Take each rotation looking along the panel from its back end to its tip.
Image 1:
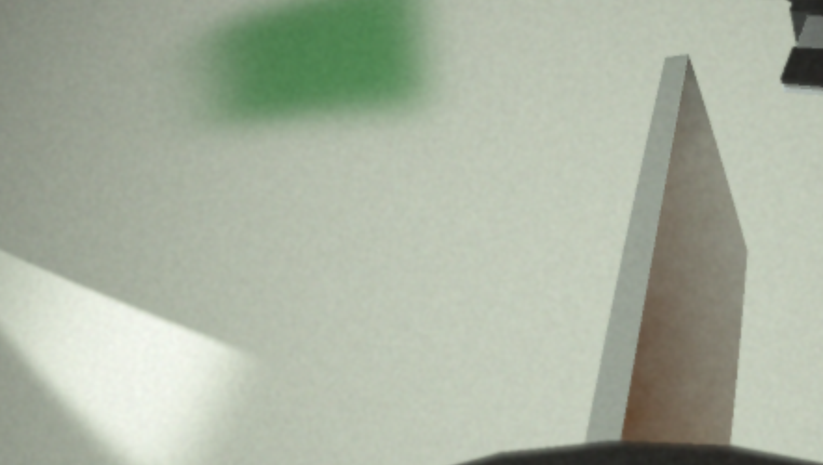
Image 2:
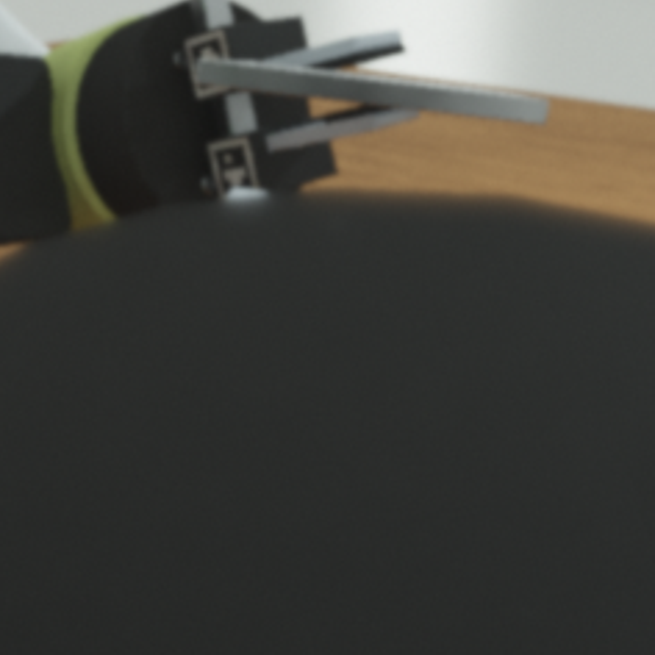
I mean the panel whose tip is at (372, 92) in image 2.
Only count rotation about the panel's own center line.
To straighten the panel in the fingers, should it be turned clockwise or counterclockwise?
Clockwise
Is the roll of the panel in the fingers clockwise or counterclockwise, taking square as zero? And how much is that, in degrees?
Counterclockwise, 20°
